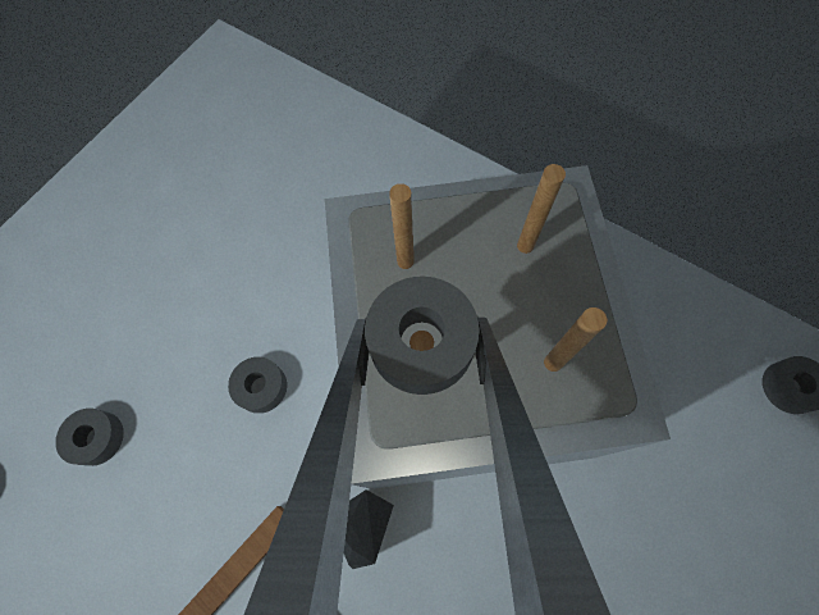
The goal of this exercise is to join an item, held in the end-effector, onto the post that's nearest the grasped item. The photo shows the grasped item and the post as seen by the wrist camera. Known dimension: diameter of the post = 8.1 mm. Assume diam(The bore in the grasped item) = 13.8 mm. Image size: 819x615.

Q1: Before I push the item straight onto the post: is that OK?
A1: Yes. It's lined up and straight, so guide it straight on.
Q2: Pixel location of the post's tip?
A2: (421,342)
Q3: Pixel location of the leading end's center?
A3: (421,342)
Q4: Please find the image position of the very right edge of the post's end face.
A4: (434,341)
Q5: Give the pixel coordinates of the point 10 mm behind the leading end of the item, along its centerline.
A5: (421,333)
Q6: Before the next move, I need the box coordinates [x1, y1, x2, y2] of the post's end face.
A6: [409, 330, 434, 353]
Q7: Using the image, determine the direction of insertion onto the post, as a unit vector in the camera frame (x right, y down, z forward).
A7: [0.03, 0.35, 0.94]
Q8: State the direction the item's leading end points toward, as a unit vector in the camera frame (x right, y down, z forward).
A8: [0.02, 0.35, 0.94]
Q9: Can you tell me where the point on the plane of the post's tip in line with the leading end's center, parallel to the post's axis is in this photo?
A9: (421,344)
